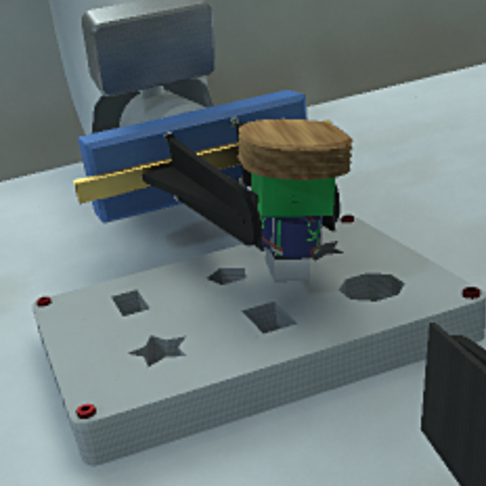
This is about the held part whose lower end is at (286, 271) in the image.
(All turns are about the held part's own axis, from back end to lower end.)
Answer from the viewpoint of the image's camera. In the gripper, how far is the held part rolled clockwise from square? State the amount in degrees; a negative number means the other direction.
+14
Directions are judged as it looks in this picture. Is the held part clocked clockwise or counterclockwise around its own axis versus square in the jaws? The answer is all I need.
Clockwise
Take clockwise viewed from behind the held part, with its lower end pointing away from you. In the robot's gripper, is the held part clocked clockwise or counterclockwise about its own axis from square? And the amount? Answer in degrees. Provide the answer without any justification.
Clockwise, 14 degrees
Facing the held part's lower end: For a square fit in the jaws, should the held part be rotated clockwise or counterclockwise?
Clockwise
